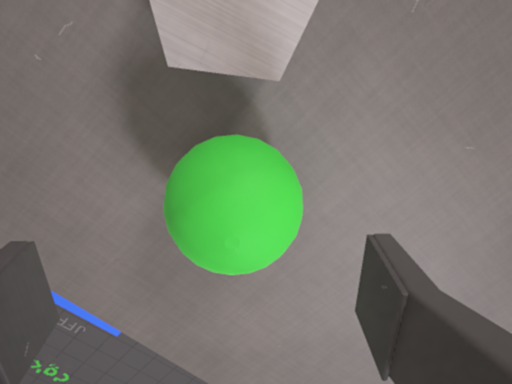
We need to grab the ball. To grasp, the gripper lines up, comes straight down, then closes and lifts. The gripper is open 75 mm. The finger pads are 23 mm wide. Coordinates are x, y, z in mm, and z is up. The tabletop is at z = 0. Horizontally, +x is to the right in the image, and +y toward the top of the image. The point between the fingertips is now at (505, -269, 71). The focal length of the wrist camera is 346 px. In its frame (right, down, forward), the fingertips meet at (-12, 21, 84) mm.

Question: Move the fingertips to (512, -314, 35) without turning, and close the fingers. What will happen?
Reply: The fingers miss it, and close on air.

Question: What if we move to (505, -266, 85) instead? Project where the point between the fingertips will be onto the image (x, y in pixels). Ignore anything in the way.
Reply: (199, 309)

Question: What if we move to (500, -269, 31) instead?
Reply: (203, 201)

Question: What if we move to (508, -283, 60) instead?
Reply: (222, 289)
